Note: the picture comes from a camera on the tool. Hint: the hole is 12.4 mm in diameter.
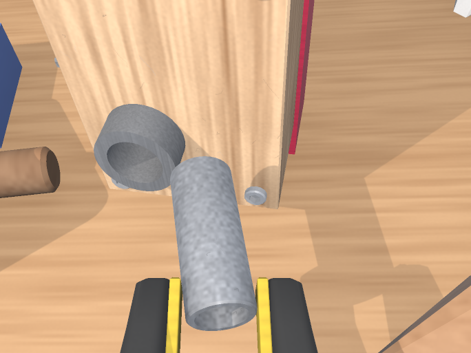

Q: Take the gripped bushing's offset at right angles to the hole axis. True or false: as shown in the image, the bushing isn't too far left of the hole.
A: True
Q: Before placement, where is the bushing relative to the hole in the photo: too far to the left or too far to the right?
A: It's too far to the right.
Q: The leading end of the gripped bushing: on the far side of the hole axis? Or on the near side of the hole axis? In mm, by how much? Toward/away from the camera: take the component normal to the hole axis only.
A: Near side, 9 mm
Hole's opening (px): (134, 163)
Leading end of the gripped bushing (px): (200, 177)
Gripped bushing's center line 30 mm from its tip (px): (221, 316)
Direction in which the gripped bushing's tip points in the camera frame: [-0.14, -0.86, 0.49]
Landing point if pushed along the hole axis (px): (205, 160)
